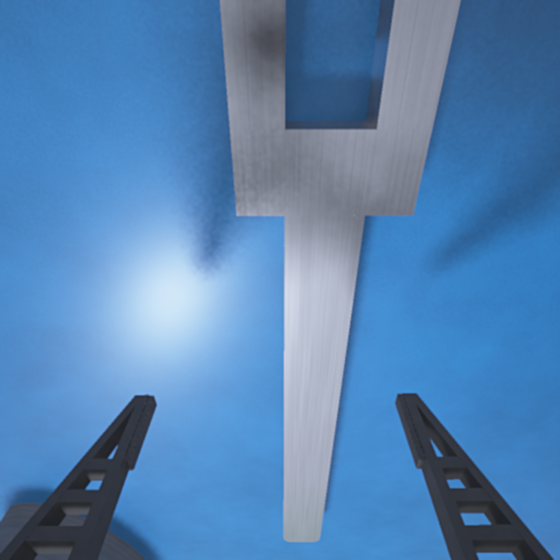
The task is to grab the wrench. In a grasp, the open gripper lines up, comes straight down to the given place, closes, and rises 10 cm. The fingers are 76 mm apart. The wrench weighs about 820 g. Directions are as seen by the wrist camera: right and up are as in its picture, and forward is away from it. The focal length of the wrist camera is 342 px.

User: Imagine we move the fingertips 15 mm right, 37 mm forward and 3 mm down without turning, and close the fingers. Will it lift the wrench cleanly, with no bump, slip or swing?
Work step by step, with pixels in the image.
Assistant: Open fingertips: [222, 376] and [400, 374]
Their height above the table: 8 mm
Way in: clear.
The fingers overlap it by 5 mm from their tips.
Width at the pads: 23 mm
Once gripped, the pads press on it head-on.
Weight: about 820 g
Center of mass: [311, 371], 2 mm horizontally from the middle of where it's gripped
The pads can hold that.
Answer: Yes
